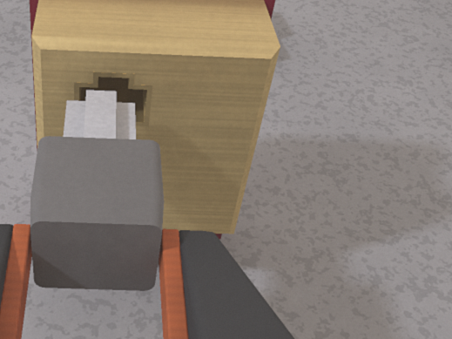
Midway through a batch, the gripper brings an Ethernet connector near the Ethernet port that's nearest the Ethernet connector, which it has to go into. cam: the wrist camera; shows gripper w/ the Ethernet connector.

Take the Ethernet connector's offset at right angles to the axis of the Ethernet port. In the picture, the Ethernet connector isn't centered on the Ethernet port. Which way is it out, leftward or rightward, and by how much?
Leftward, 2 mm

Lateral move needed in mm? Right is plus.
2 mm
